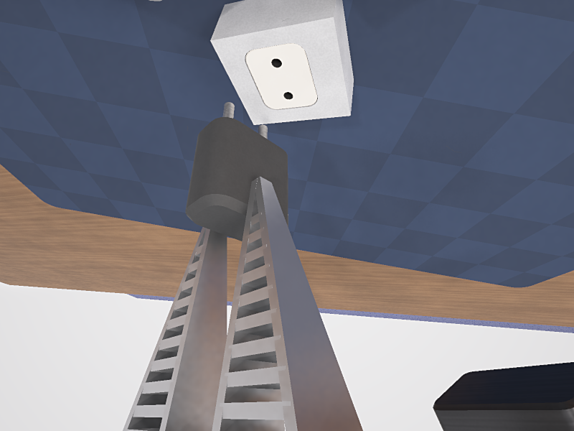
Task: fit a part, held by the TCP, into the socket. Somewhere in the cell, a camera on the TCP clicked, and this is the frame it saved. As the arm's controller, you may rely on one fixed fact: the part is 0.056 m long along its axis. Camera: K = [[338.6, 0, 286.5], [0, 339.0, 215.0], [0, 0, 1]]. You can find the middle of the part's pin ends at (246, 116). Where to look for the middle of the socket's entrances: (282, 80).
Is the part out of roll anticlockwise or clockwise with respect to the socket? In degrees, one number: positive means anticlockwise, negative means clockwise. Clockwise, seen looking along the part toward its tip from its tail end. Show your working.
Across its tip, its midline runs from (225, 102) to (266, 129)
Matched to the socket, that would run from (236, 96) to (256, 134)
So it's rolled about 29° anticlockwise
Final answer: 29
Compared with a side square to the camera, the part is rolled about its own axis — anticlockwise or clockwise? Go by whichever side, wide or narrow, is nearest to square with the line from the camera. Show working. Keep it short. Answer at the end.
Across its tip, its midline runs from (225, 102) to (266, 129)
Square to the camera, that would run from (220, 113) to (272, 119)
So it's rolled about 35° clockwise
Final answer: clockwise
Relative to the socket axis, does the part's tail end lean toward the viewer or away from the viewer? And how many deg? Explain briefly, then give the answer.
Tip at (246, 116)
50 mm back along its center line: (239, 213)
If it were straight, that would be at (219, 214)
The difference has a component of 4.3 px toward the viewer
At about 1.14 px/mm, that's 4.3 / 1.14 = 3.8 mm
Its tail end leans asin(3.8 / 50) = 4° that way, so its tip points away from the viewer
Final answer: 4° toward
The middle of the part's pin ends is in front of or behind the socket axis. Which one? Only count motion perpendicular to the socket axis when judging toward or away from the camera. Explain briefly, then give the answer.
Tip at (246, 116), socket at (282, 80)
Gap along the axis ≈ 23.6 mm
Pushed straight in, it lands at (256, 80)
Its miss has a component of 7.5 px away from the viewer
Scale that way ≈ 1.66 px/mm
Offset = 7.5 / 1.66 = 4.5 mm
Final answer: behind
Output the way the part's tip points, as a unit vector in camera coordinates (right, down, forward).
[-0.01, -0.87, 0.50]
